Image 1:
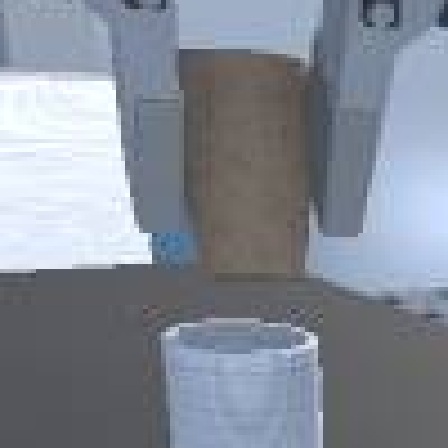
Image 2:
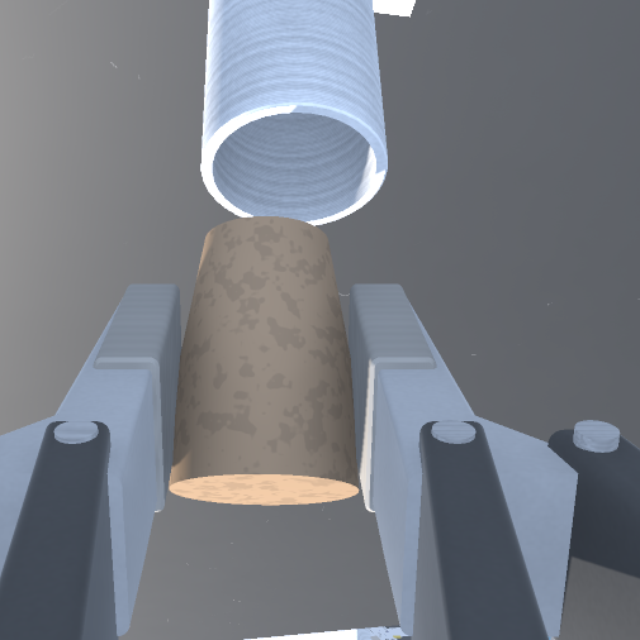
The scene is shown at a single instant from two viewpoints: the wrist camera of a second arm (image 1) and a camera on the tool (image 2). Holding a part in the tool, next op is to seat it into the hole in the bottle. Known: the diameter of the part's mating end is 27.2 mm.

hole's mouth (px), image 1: [240, 336]
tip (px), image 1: [255, 278]
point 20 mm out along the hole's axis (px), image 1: [233, 236]
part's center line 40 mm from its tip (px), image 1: [236, 69]
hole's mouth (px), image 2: [294, 171]
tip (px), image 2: [266, 242]
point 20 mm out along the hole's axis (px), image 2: [296, 267]
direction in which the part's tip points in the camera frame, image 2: [0.01, -0.94, 0.35]
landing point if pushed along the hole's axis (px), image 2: [266, 193]
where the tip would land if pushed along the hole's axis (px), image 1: [258, 329]

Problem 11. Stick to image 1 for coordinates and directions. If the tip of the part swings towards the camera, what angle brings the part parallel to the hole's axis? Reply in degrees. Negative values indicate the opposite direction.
-13

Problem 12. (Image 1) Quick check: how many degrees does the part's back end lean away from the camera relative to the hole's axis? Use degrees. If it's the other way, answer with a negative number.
13

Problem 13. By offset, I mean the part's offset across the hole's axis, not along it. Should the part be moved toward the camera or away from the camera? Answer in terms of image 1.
toward the camera

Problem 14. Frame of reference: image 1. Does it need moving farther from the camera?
No.

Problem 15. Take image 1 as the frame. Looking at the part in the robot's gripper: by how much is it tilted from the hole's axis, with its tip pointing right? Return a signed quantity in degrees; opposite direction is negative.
1

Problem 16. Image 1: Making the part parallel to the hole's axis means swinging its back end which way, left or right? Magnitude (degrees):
right, 1 degree

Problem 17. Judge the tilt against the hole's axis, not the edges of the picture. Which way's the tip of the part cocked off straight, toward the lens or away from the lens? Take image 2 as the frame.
Toward

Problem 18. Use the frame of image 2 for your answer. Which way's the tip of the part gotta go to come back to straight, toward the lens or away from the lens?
Away

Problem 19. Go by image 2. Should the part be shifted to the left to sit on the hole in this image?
No

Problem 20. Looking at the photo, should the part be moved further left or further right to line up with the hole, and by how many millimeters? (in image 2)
Further right, 4.8 mm
